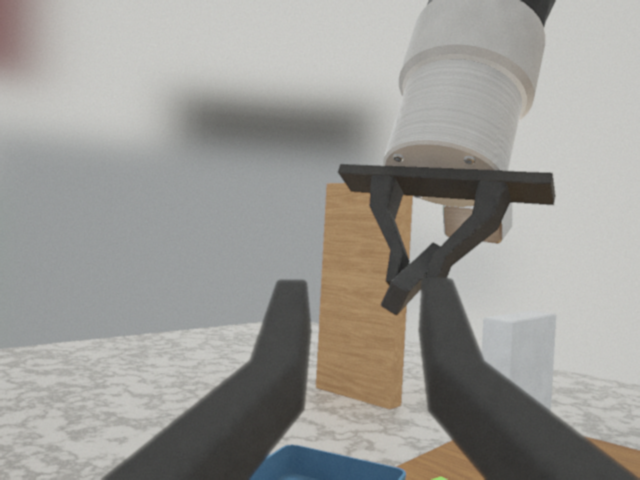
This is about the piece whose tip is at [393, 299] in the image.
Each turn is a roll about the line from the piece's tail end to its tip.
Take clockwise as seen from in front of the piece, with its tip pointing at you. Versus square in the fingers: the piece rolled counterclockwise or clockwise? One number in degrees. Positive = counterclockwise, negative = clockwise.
-25
